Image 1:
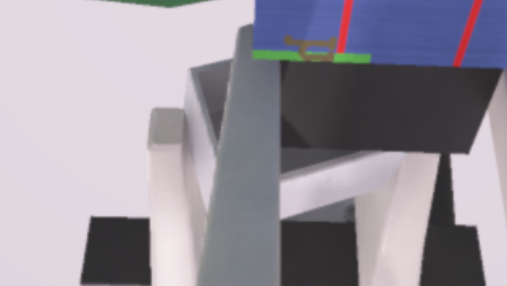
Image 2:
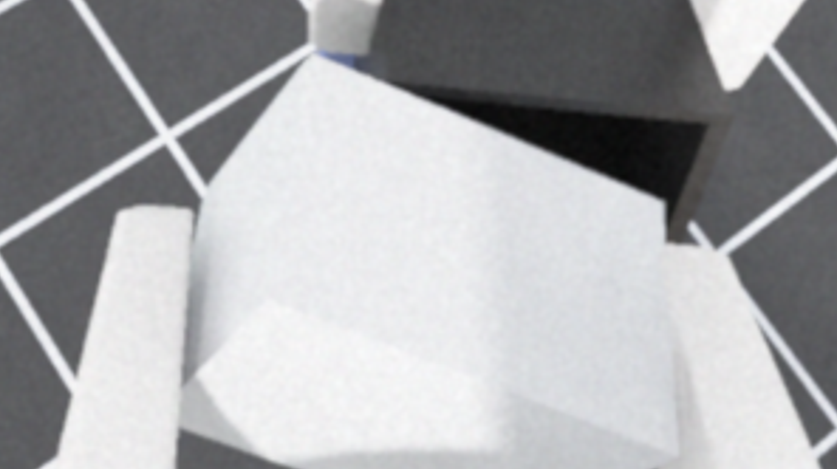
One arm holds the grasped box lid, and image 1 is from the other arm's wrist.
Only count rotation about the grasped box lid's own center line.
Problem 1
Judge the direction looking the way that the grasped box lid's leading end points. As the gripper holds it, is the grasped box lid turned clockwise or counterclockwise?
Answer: Clockwise
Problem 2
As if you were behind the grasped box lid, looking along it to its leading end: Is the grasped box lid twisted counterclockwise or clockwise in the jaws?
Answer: Clockwise
